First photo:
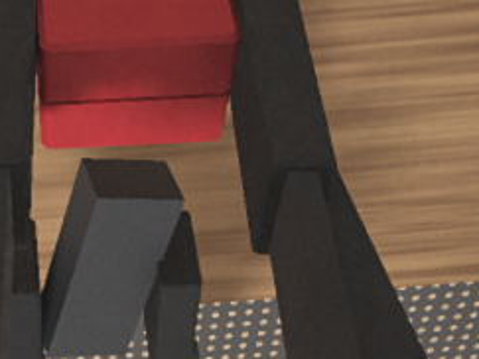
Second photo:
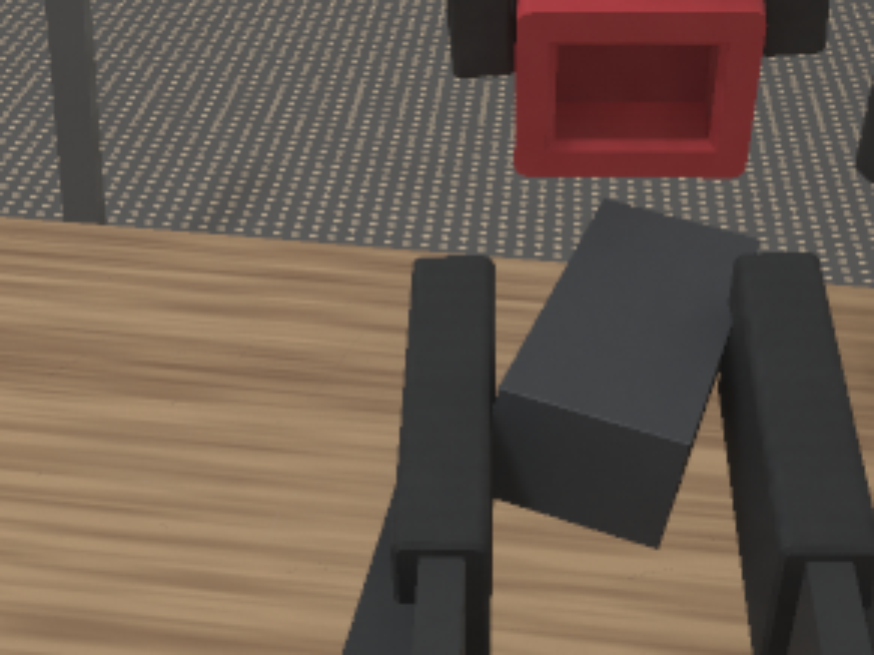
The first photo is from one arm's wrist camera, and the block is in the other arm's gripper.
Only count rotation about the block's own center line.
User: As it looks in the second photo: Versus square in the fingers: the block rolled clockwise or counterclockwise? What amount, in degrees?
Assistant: 10° clockwise
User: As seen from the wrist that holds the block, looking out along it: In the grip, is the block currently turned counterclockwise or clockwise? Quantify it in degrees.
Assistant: 10° clockwise
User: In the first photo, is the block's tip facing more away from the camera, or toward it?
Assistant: Toward
